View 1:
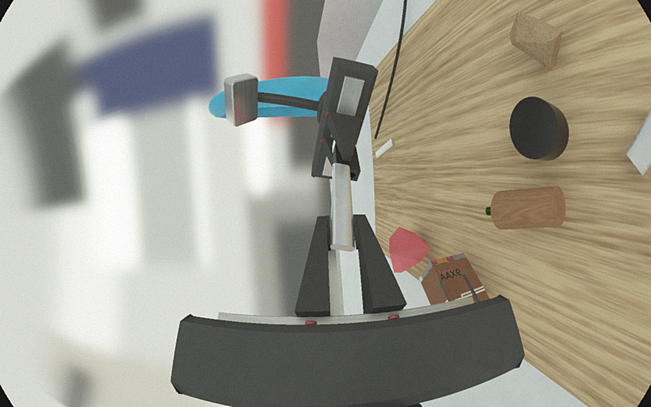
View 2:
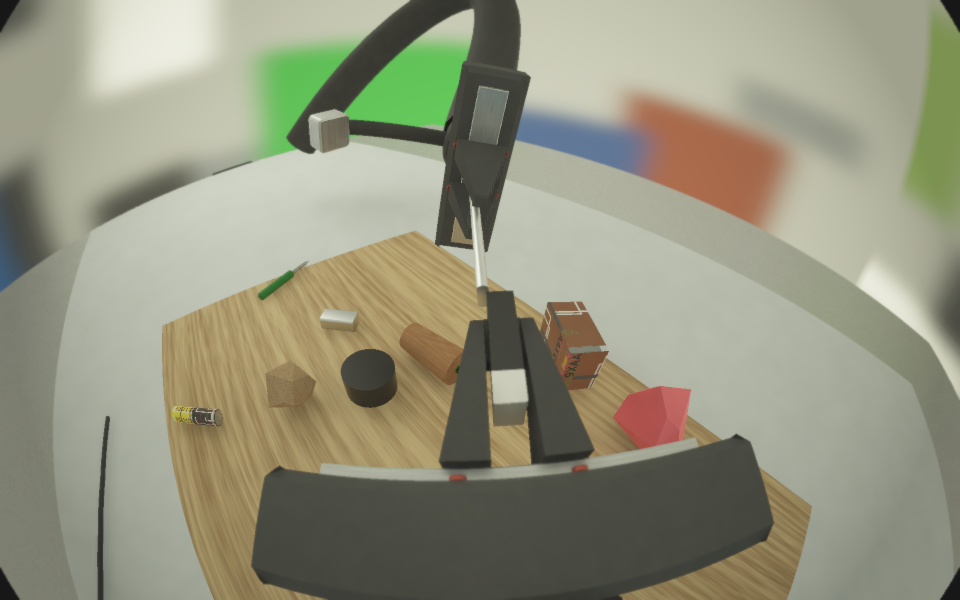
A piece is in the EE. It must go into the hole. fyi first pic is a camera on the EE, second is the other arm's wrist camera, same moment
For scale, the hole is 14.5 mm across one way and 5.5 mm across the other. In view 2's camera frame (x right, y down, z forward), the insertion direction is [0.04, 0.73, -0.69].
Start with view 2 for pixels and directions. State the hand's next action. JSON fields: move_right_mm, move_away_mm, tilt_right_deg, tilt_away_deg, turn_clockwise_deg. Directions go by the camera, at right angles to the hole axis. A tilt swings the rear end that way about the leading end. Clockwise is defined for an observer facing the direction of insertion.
{"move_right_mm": 6.8, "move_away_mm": 7.1, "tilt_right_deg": 1, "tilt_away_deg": 2, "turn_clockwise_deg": -1}
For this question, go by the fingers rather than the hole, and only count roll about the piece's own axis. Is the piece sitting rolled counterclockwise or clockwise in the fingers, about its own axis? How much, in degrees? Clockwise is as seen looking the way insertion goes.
13.8° clockwise
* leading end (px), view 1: (341, 166)
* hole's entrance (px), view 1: (347, 174)
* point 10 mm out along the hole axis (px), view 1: (347, 182)
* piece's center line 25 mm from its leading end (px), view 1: (341, 186)
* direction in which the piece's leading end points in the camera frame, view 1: [0.04, -0.68, 0.73]
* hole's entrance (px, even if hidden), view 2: (499, 307)
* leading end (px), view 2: (483, 296)
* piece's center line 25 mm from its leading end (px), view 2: (479, 258)
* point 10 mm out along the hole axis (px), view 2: (497, 291)
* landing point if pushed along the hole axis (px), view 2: (483, 297)
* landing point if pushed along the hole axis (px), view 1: (341, 166)
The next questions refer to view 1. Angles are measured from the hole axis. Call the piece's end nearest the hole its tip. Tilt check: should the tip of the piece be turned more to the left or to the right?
left
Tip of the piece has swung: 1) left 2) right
2
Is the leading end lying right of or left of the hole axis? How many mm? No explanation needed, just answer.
4.3 mm left
